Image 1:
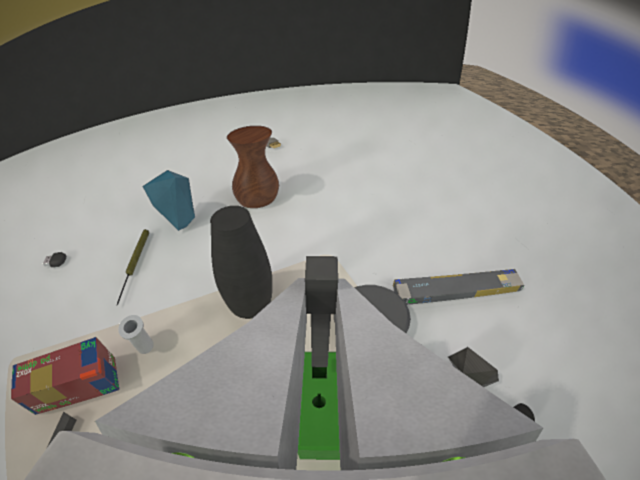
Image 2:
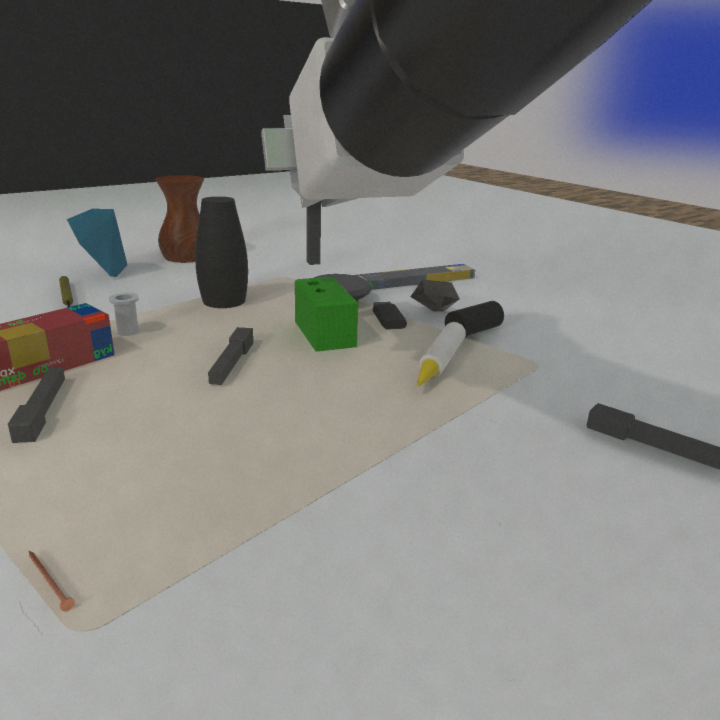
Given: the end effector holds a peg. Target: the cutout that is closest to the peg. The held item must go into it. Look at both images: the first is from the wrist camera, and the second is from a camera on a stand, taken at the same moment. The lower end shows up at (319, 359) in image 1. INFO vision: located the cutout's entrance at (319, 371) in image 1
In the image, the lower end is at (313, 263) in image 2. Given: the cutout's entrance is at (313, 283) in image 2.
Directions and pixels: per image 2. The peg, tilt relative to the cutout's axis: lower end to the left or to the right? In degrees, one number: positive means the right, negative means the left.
-0.1

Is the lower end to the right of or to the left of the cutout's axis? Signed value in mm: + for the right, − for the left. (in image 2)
0.0
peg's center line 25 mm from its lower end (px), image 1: (320, 335)
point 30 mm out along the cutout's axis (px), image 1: (319, 345)
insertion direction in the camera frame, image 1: [-0.01, 0.74, 0.67]
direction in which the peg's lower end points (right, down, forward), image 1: [-0.01, 0.74, 0.67]
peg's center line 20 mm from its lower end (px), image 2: (313, 235)
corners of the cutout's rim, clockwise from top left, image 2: (306, 281), (317, 280), (320, 284), (309, 285)
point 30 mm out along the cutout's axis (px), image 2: (313, 242)
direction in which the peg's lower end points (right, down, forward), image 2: [-0.03, 0.91, 0.42]
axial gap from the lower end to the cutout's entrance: 15.0 mm
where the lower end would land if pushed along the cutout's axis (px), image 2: (313, 283)
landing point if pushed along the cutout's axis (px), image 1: (319, 371)
